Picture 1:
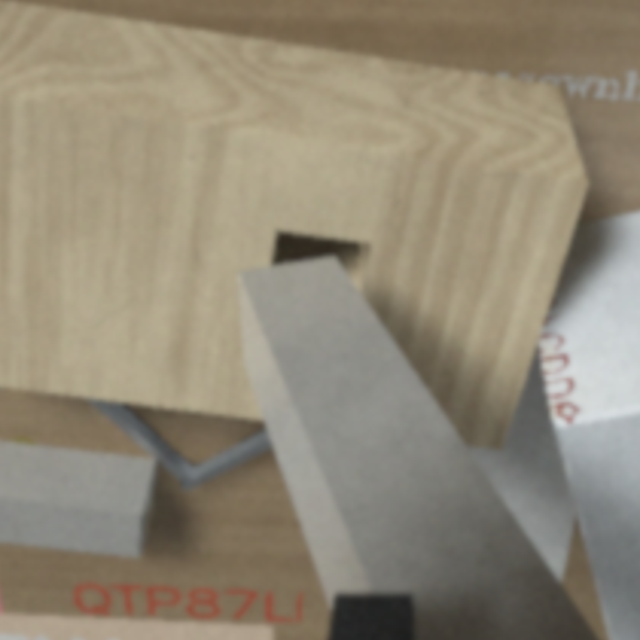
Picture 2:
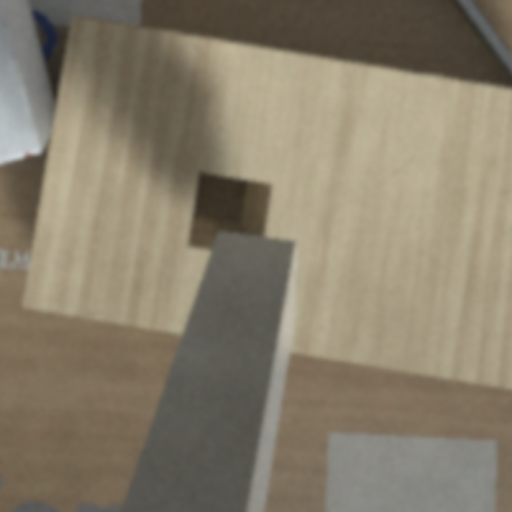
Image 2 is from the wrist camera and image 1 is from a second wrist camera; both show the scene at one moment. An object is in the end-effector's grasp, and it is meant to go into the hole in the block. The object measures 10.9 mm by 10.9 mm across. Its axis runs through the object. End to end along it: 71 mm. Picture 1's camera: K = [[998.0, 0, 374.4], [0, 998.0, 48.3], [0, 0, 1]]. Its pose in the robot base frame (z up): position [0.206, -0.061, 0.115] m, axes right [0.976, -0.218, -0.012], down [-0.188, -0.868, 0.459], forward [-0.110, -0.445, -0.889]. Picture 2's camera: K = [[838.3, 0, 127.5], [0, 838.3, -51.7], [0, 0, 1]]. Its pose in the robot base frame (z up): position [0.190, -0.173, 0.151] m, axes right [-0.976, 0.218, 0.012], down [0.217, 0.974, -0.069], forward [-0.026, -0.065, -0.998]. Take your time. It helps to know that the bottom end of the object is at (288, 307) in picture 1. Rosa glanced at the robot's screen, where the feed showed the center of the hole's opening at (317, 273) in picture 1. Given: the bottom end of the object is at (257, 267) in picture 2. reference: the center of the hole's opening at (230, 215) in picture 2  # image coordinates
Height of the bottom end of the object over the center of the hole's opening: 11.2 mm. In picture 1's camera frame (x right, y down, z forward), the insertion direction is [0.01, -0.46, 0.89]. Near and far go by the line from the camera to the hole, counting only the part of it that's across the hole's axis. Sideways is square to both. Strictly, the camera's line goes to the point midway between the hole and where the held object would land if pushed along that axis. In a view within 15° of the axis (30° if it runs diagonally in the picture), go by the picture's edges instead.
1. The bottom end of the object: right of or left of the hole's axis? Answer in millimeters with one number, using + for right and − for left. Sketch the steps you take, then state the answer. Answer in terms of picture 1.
Tip at (288, 307), hole at (317, 273)
Gap along the axis ≈ 11.2 mm
Pushed straight in, it lands at (296, 244)
Its miss has a component of 23.8 px left
Scale that way ≈ 8.18 px/mm
Offset = 23.8 / 8.18 = 2.9 mm
So: -2.9
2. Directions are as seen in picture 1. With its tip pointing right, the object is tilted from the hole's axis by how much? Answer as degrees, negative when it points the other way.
-15
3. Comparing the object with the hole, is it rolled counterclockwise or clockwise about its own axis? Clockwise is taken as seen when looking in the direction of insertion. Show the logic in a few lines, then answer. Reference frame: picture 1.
Across its tip, its midline runs from (246, 314) to (329, 300)
Matched to the hole, that would run from (246, 307) to (329, 307)
So it's rolled about 10° counterclockwise
So: Counterclockwise
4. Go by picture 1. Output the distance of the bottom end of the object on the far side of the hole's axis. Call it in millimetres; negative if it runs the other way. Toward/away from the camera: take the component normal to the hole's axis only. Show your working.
Picture 1: tip at (288, 307), hole at (317, 273)
Picture 2: tip at (257, 267), hole at (230, 215)
Let g be the gap along the axis, d the offset away from picture 1's camera, and s the offset to the right in picture 1
s ≈ -2.9 mm
In picture 1 it looks 3.9 mm out along the axis: 0.65 g + 0.76 d + 0.01 s = 3.9
In picture 2 it looks 7.9 mm out along the axis: 0.27 g - 0.79 d - 0.55 s = 7.9
Solving: g = 11.0 mm, d = -4.2 mm
So: -4.2
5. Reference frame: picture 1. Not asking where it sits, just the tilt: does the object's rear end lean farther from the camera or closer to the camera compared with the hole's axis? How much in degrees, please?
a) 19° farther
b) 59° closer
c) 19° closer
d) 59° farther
c
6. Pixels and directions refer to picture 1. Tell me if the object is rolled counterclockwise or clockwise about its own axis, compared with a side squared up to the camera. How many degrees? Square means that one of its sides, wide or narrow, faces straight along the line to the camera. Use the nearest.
21° clockwise
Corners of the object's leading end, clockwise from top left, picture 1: (243, 274), (327, 261), (331, 339), (249, 354)
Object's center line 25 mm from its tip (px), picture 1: (347, 424)
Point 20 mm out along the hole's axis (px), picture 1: (305, 398)
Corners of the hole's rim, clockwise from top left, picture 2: (199, 171), (272, 183), (261, 259), (187, 246)
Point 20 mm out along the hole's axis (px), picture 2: (250, 253)
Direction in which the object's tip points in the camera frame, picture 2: [0.29, -0.22, 0.93]
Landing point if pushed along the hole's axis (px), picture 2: (245, 245)
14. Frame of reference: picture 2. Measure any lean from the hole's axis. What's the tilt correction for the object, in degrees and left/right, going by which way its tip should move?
23° left
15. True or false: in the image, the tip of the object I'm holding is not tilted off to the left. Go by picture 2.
True
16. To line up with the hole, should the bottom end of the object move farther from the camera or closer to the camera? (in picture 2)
Closer
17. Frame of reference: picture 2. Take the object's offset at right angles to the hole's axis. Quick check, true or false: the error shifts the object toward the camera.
False
